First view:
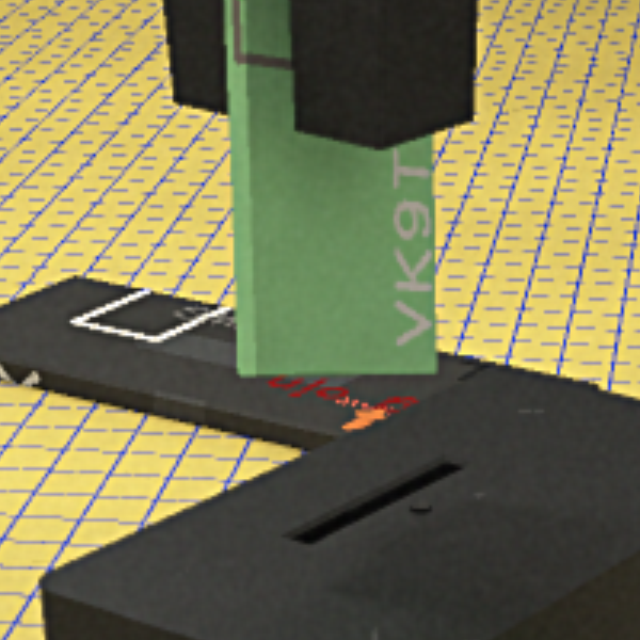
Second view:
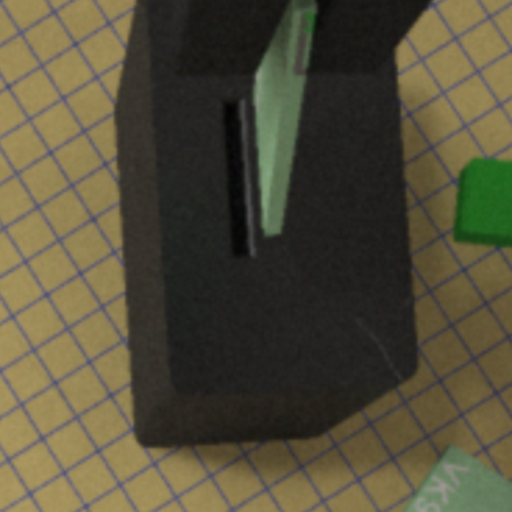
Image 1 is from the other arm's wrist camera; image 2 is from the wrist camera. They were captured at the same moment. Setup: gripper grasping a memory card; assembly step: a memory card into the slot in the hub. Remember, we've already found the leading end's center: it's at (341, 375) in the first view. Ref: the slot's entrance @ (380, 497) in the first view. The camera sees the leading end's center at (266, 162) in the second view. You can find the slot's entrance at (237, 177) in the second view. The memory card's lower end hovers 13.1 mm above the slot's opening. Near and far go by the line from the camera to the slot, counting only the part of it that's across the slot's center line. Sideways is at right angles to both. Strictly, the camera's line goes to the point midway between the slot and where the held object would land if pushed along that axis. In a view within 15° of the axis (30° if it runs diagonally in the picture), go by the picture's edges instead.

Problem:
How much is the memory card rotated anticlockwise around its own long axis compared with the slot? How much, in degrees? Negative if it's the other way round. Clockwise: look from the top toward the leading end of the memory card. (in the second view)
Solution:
-3
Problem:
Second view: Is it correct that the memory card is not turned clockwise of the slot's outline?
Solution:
No
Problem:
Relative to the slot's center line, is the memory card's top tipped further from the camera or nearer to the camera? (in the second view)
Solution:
further
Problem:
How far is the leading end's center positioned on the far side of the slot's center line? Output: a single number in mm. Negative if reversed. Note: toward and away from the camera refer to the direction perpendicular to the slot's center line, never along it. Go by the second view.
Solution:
-5
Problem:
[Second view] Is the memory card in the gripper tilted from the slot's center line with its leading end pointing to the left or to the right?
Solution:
right
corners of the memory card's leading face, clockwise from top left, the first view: (237, 376), (419, 374), (436, 374), (256, 376)
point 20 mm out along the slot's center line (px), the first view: (377, 282)
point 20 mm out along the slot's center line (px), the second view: (281, 91)
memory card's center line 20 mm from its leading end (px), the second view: (283, 29)
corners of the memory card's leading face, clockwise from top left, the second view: (254, 95), (269, 92), (280, 234), (264, 236)
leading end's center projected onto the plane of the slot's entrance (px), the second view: (240, 211)
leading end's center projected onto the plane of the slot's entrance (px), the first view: (344, 515)
